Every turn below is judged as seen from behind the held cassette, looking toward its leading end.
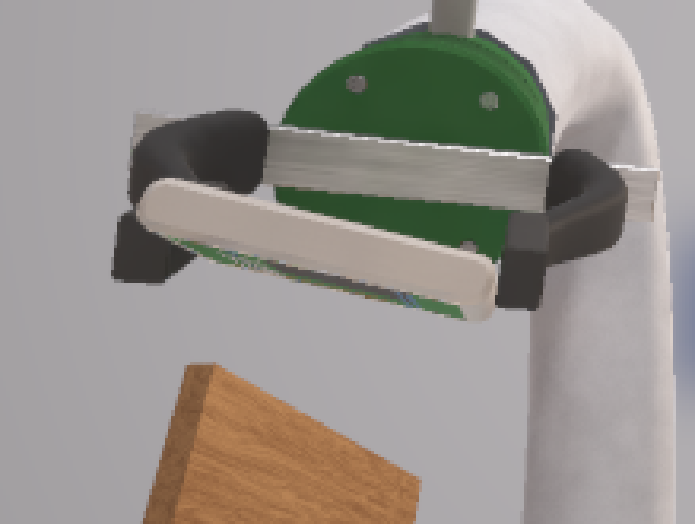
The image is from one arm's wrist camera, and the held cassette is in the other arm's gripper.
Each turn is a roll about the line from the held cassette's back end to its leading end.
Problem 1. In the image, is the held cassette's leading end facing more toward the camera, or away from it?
Toward
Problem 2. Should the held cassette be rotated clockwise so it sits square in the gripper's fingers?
Yes
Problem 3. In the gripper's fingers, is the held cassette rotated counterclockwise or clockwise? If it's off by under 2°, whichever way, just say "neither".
Counterclockwise
